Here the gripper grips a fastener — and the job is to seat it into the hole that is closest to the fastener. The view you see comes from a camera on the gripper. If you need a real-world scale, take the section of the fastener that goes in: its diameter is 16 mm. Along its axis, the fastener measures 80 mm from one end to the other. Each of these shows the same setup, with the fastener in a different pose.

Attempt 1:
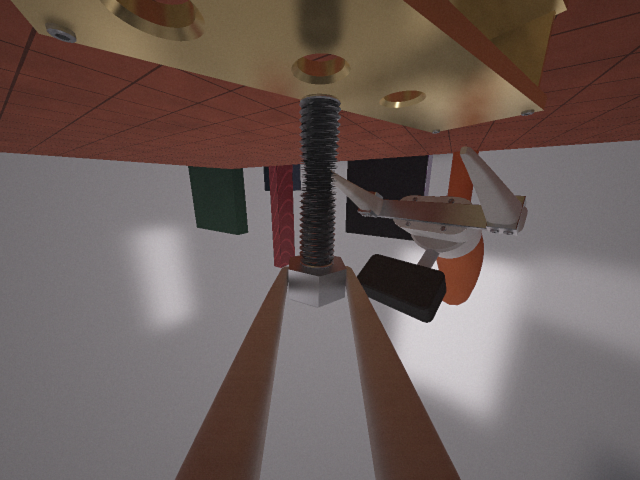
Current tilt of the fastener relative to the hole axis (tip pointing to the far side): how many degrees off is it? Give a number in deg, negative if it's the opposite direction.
-2

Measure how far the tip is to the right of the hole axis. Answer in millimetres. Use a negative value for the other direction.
-0.1

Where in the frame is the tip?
(320, 101)

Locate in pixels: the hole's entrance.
(320, 70)

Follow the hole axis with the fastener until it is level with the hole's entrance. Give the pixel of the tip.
(320, 70)

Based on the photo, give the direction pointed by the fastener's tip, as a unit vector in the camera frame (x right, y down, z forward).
[0.02, -0.96, -0.27]

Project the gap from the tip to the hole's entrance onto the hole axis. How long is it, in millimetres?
9.7 mm

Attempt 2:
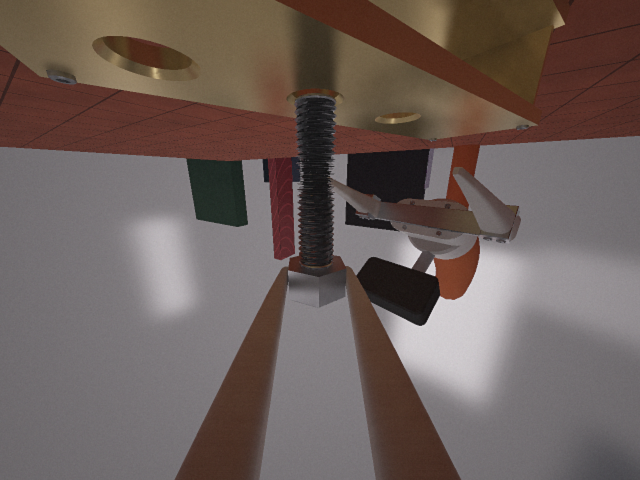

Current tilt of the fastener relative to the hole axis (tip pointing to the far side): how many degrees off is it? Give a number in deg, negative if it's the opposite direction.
0

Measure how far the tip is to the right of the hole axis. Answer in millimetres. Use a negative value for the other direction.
0.0

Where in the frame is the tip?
(315, 100)

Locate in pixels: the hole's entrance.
(315, 99)

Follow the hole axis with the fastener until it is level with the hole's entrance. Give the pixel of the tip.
(315, 99)

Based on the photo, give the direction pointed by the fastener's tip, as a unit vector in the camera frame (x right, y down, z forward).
[0.00, -0.96, -0.29]

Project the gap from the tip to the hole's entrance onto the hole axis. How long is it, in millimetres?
0.2 mm

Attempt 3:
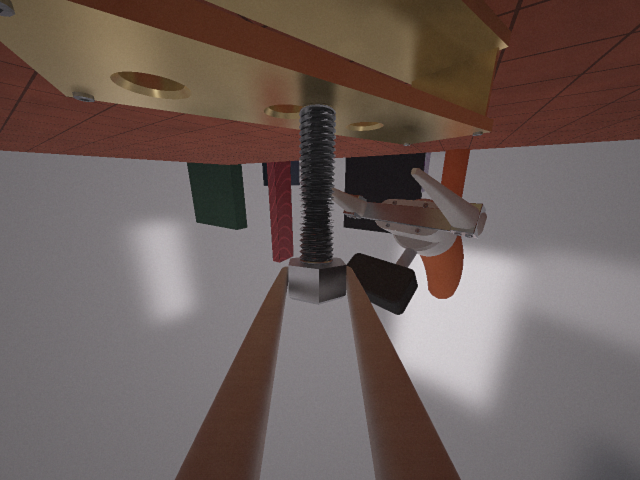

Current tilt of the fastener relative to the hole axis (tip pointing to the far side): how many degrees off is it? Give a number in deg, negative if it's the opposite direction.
+9

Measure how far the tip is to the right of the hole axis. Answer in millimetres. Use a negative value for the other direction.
+13.0

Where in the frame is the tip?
(317, 111)

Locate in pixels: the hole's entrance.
(288, 112)

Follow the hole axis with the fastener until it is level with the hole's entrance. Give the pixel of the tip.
(317, 108)

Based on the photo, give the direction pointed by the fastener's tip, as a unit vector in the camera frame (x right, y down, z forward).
[0.01, -0.99, -0.12]

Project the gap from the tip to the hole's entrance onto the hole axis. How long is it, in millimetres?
1.3 mm

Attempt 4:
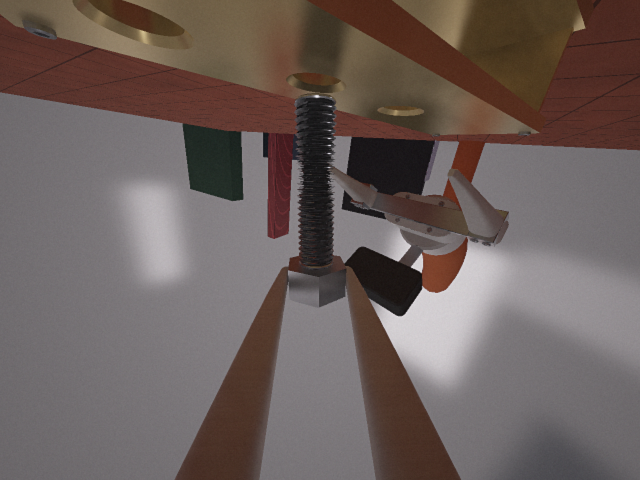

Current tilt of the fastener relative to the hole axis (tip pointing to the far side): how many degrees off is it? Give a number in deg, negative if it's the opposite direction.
+5

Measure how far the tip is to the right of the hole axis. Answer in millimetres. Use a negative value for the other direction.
+0.1

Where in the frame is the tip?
(315, 100)

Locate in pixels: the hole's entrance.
(316, 84)

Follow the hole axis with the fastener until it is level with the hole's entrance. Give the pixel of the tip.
(316, 85)

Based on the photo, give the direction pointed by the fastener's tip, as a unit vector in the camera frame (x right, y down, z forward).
[0.00, -0.96, -0.29]

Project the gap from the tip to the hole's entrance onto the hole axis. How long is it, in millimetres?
4.5 mm
